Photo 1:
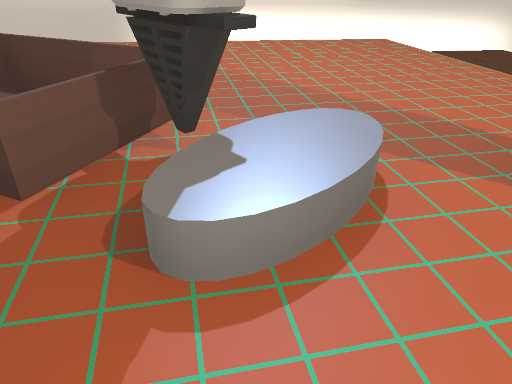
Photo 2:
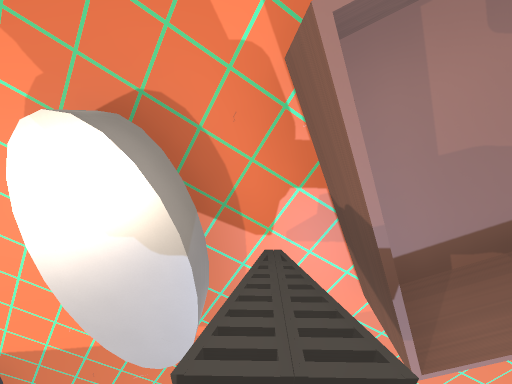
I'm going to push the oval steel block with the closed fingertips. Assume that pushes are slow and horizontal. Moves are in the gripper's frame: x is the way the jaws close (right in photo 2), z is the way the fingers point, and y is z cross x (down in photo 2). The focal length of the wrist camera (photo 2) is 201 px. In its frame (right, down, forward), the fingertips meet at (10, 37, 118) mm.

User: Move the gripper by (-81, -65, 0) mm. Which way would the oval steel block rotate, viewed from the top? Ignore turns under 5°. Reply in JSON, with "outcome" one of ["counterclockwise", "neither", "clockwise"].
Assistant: {"outcome": "counterclockwise"}

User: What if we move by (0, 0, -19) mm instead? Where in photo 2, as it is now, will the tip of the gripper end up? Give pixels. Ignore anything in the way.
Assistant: (275, 279)

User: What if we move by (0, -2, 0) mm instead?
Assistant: (272, 252)

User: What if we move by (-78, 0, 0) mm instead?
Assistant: (139, 253)

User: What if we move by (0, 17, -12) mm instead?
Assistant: (273, 293)
